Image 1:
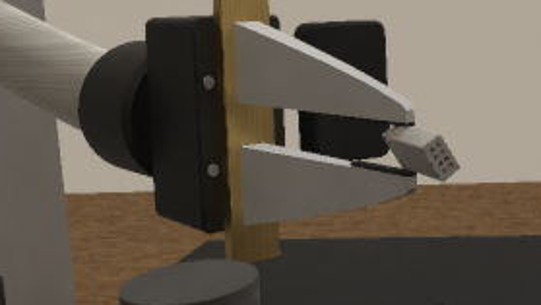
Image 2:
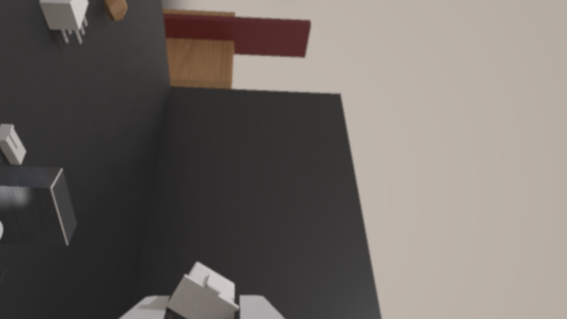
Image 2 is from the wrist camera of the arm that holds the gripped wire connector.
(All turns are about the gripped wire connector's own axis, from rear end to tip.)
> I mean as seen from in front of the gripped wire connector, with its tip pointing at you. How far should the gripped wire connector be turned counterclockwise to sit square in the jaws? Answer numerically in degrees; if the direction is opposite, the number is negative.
-31
